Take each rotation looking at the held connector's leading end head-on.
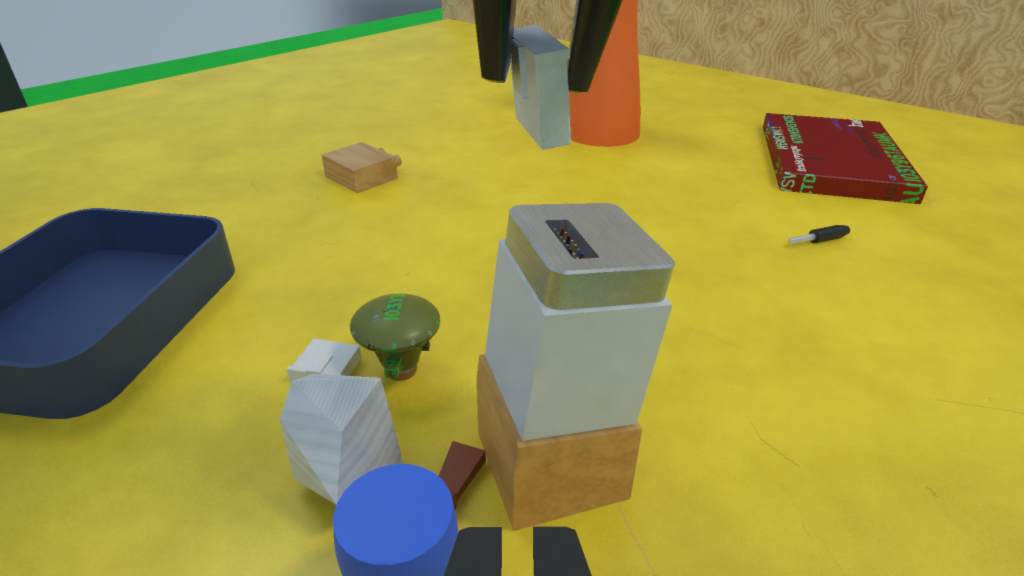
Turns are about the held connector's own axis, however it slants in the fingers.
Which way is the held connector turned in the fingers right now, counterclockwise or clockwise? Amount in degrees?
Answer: clockwise, 21°
